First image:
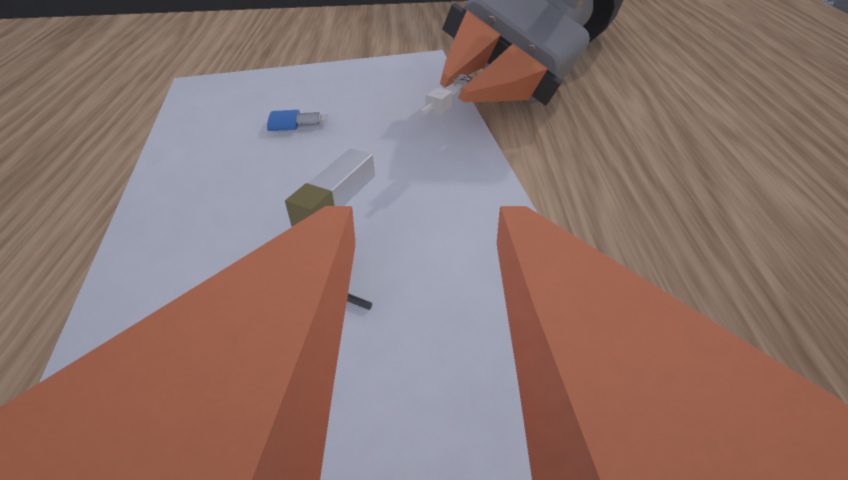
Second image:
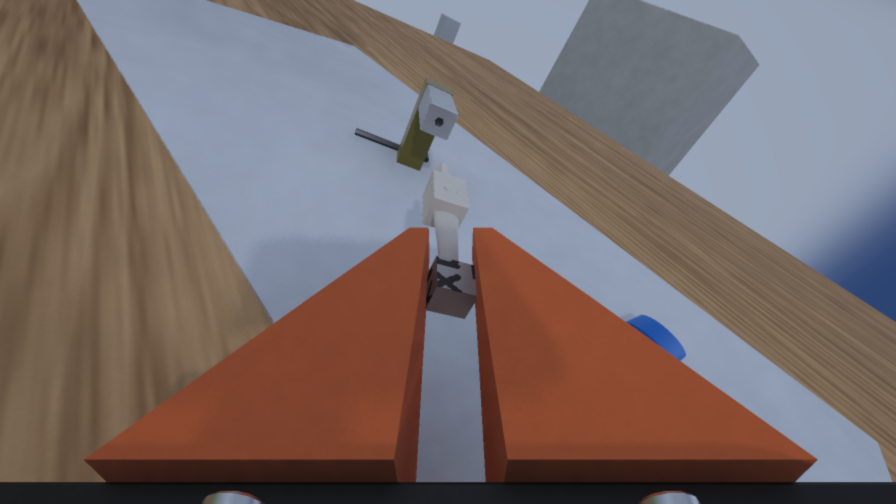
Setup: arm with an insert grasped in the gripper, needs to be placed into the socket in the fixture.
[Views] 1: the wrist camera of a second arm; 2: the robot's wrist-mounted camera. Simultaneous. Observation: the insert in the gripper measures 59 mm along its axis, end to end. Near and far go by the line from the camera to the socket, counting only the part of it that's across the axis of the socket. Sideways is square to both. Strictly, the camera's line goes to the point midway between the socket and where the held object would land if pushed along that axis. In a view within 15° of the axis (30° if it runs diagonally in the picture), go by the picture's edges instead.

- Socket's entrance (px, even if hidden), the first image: (362, 162)
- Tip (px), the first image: (422, 113)
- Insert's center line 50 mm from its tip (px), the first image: (460, 85)
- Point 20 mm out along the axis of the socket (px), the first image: (384, 143)
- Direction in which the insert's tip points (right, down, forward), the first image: [-0.48, 0.52, -0.71]
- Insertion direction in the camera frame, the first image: [-0.47, 0.59, -0.66]
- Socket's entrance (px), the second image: (439, 122)
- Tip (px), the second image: (442, 167)
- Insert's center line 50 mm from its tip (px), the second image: (449, 274)
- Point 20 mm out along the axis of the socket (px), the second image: (442, 137)
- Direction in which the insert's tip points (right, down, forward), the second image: [-0.05, -0.64, 0.76]
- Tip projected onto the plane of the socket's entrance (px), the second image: (433, 116)
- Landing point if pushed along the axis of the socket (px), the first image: (368, 161)
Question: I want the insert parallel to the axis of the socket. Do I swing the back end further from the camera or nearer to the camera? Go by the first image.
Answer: Nearer
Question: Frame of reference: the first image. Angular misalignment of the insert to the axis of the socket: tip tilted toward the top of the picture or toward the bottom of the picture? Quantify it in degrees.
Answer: Up, 4 degrees
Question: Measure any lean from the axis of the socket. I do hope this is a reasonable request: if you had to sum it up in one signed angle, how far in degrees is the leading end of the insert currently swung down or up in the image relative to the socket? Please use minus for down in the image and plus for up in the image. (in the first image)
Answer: +4°
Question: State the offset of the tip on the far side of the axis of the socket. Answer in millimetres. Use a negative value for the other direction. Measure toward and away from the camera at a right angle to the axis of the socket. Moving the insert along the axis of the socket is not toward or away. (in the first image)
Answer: -3.3
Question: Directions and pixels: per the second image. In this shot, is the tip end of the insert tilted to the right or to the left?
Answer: It's tilted to the right.
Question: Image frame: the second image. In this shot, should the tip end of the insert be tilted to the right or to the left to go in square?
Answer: It should be tilted to the left.
